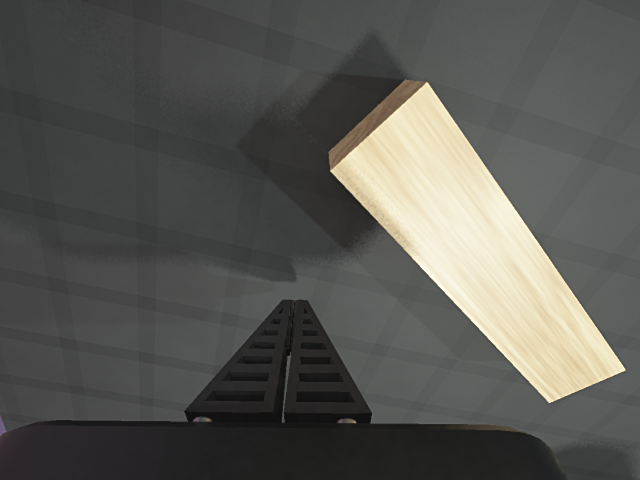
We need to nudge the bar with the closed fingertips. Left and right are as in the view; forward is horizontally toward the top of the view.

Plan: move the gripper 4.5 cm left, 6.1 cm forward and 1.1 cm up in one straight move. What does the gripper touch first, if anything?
Nothing

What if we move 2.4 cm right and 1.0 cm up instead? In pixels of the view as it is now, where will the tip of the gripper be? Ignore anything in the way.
(352, 320)
